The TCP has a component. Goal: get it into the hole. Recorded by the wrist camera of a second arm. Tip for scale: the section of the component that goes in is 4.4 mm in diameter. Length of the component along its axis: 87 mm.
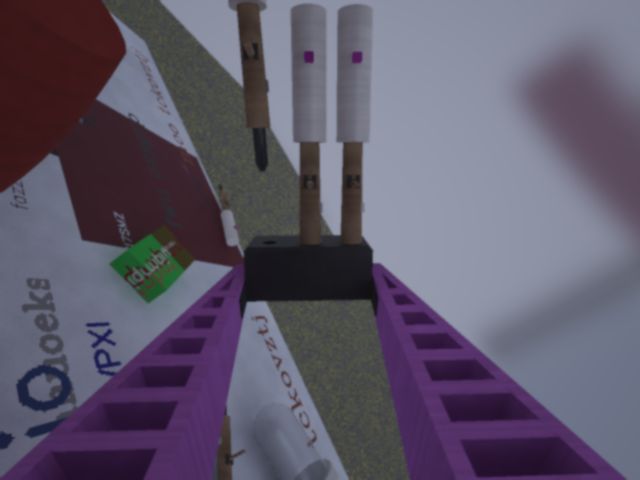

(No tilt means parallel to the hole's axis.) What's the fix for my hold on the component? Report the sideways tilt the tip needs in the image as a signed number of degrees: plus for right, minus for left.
-3°
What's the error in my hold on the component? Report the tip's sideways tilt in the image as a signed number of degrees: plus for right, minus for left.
3°
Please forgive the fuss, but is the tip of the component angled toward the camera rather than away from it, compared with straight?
No
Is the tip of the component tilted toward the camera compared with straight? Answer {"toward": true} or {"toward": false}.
{"toward": false}
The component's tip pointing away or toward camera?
away
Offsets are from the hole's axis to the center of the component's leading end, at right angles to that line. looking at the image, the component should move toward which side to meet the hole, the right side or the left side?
the right side
